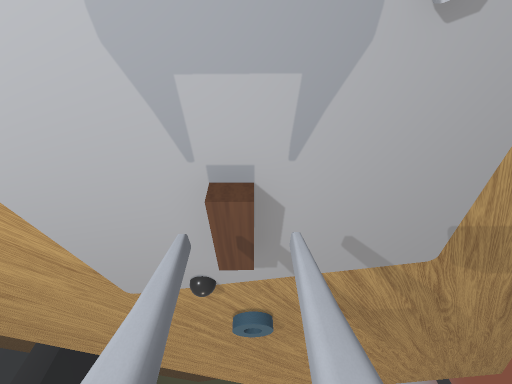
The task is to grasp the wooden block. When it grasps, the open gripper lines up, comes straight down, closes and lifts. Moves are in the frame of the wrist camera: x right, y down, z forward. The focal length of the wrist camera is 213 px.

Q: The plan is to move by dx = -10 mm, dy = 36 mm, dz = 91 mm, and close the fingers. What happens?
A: It's held firmly, and lifts cleanly.

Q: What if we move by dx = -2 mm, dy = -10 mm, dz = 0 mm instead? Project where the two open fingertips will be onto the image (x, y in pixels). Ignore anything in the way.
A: [186, 226] and [287, 224]

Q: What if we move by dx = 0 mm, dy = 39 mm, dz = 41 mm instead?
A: [204, 274] and [282, 273]

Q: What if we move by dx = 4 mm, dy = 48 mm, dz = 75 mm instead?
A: [216, 270] and [282, 269]

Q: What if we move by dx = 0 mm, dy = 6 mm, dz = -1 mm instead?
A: [188, 249] and [290, 247]

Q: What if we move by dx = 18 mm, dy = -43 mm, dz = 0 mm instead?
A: [216, 175] and [317, 174]

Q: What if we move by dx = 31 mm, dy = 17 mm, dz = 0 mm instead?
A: [235, 265] and [336, 263]

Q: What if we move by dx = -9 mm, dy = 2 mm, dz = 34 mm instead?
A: [191, 233] and [273, 232]

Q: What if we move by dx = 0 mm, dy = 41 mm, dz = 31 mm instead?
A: [201, 281] and [284, 280]
